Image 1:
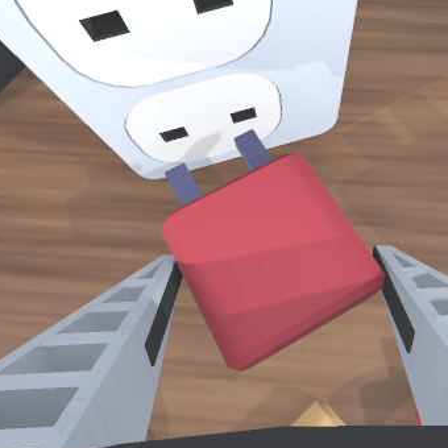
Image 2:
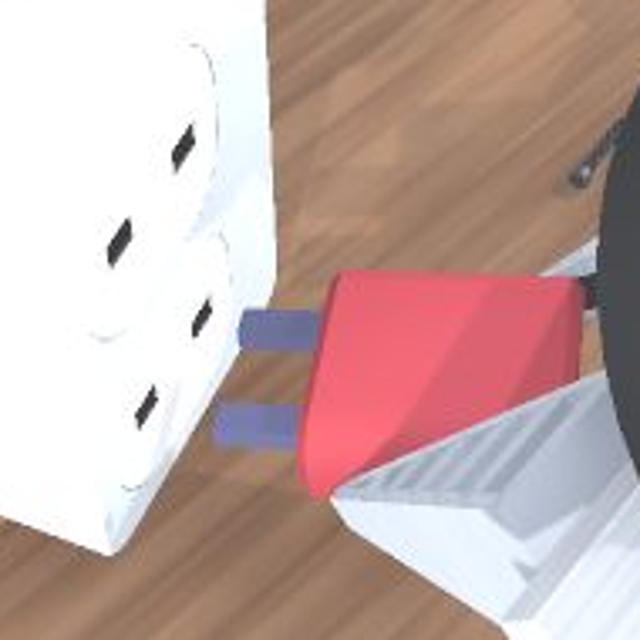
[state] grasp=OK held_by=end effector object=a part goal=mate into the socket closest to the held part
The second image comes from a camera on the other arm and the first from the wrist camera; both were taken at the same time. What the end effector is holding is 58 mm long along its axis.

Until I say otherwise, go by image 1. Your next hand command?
Swing the part's tail end 13° left and 7° away from the camera, pivoting on its tip. Twist it 2° counterclockwise, as seen from its tail end. Shift the part 2 mm right and 3 mm away from the camera. Then guide it straight in.
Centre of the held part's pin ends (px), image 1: [210, 153]
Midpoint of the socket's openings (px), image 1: [209, 125]
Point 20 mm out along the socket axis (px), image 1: [224, 183]
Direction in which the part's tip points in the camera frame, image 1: [-0.49, -0.82, 0.30]
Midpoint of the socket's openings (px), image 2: [174, 362]
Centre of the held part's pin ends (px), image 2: [228, 374]
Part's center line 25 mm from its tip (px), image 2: [373, 382]
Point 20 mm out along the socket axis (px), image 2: [278, 396]
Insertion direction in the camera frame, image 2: [-0.90, -0.32, 0.30]
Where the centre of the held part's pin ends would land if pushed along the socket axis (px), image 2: [169, 355]
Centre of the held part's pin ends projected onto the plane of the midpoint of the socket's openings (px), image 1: [201, 119]
